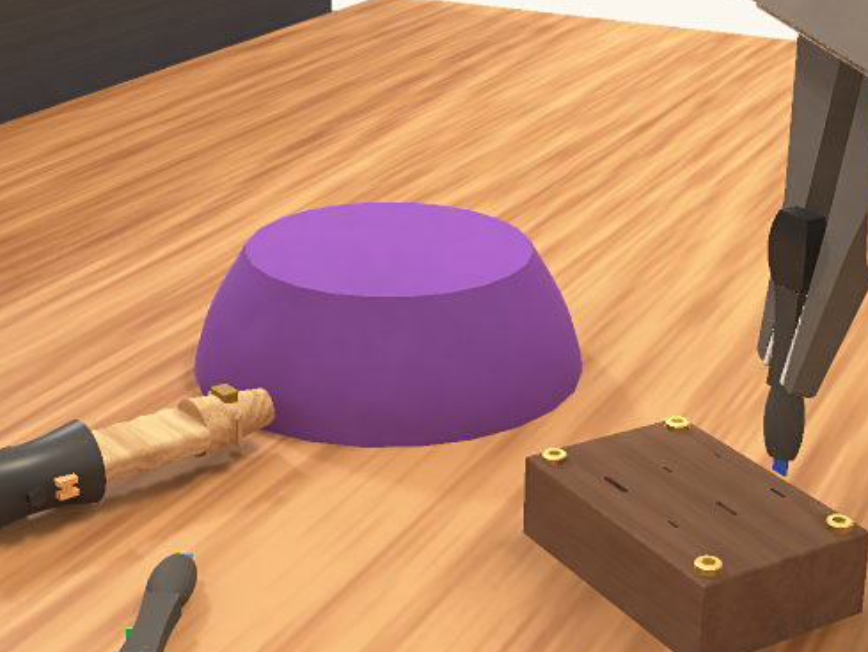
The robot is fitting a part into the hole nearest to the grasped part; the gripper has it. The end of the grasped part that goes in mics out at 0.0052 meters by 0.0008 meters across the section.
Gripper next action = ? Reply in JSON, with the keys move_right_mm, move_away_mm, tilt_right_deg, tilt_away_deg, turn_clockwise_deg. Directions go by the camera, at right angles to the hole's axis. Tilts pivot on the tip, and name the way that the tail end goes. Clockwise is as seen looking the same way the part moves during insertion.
{"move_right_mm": 0.0, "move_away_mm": 0.0, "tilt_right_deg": 0, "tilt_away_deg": 0, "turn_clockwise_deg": 0}
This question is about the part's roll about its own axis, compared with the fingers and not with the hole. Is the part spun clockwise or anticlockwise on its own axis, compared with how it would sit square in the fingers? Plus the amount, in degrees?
Hard to tell from this view: somewhere between 6° clockwise and 34° anticlockwise. A closer look or another angle would help.
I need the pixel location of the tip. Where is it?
(779, 473)
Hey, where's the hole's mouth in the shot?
(777, 493)
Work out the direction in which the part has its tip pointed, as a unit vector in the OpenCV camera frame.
[-0.02, 0.94, 0.33]
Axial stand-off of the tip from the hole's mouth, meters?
0.006 m
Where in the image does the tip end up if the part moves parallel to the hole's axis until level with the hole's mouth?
(777, 493)
